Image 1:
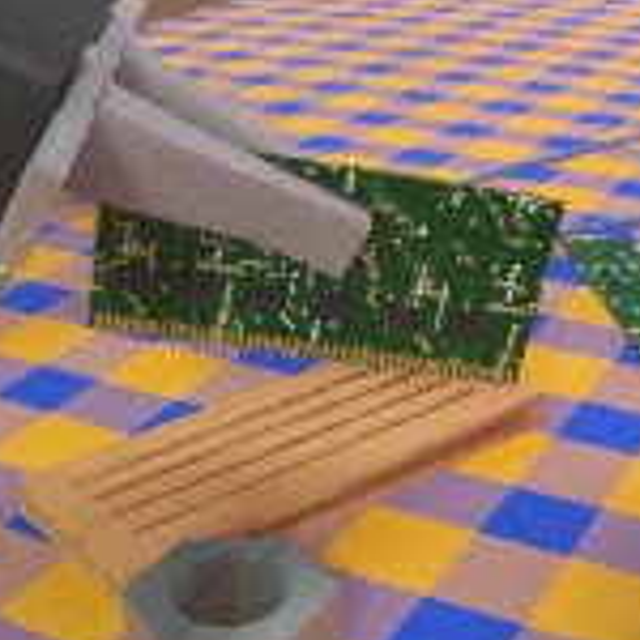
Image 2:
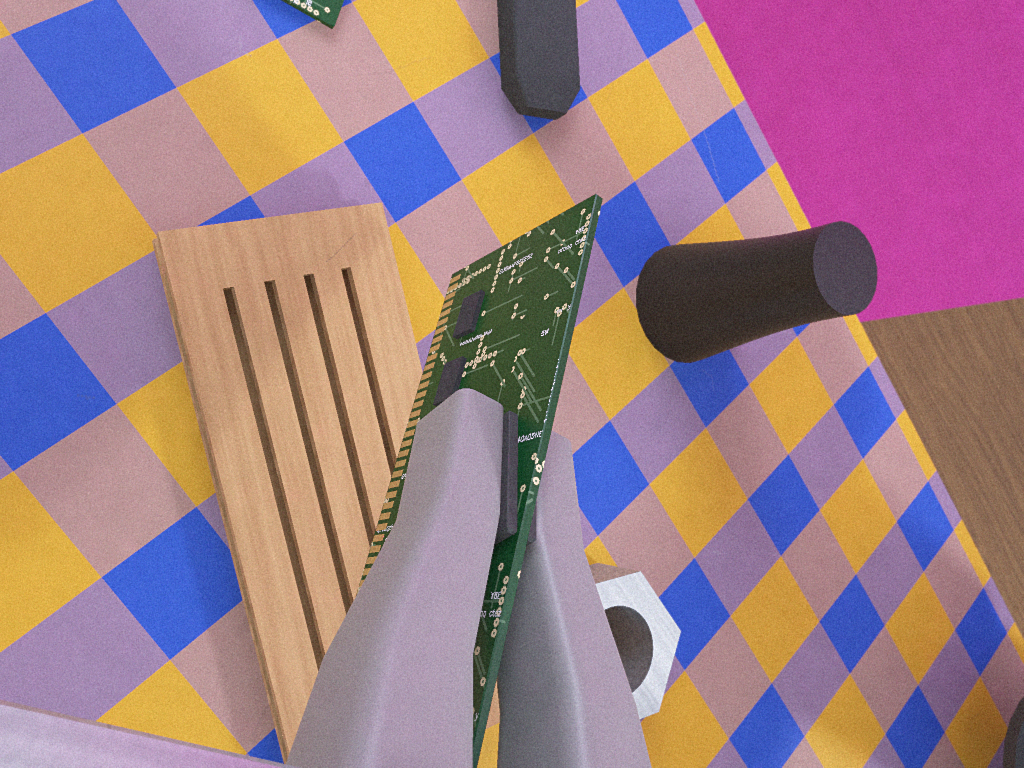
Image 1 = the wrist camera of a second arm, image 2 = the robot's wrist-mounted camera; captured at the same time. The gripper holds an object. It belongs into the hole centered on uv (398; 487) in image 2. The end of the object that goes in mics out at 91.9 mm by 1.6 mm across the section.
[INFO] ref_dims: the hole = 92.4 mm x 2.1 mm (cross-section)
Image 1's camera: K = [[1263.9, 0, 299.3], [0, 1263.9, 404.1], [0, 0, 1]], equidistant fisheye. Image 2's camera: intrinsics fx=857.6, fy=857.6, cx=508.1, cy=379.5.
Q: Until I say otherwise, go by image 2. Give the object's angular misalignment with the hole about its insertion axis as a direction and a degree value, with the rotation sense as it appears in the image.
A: clockwise 37.1 deg
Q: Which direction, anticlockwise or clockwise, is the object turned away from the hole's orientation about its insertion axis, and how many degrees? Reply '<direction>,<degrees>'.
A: clockwise,37.1
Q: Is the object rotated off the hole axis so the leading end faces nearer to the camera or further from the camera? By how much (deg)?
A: 6.8 degrees nearer
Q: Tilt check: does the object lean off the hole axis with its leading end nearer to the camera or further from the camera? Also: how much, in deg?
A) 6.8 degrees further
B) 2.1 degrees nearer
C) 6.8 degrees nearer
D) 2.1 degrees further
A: C
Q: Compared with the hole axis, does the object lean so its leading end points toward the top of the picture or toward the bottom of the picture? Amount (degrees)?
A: 9.5 degrees down
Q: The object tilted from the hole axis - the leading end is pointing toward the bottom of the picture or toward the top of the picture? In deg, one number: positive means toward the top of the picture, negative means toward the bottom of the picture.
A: -9.5
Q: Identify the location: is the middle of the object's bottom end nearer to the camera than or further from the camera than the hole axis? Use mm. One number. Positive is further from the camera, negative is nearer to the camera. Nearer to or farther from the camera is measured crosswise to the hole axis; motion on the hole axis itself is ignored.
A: -9.2
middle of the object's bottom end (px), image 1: (304, 356)
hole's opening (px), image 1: (319, 455)
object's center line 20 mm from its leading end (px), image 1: (319, 271)
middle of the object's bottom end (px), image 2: (391, 487)
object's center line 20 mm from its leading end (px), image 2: (452, 473)
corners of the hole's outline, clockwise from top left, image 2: (342, 277), (352, 275), (453, 691), (444, 695)
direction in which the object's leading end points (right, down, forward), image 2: [-0.60, 0.21, 0.77]
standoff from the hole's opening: 19.1 mm
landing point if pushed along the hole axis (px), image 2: (356, 483)
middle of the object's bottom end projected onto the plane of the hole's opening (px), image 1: (307, 435)
